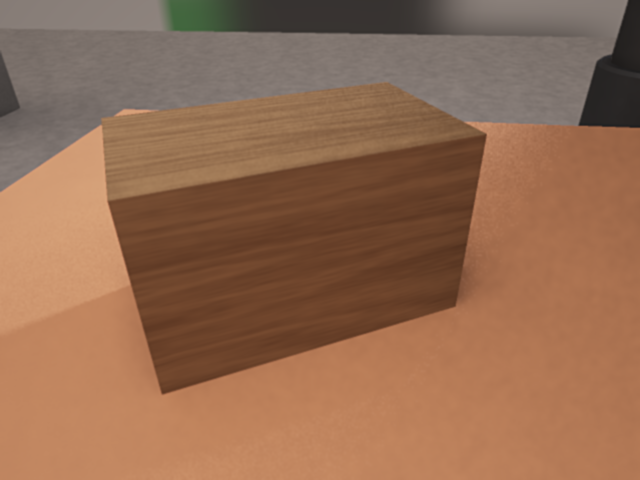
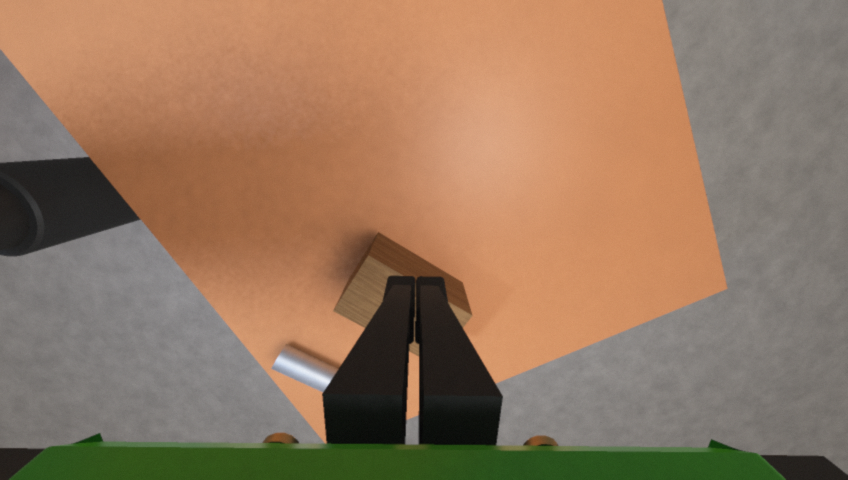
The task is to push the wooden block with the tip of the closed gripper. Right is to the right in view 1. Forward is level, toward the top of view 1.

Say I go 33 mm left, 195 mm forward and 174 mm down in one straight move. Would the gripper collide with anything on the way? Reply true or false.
false
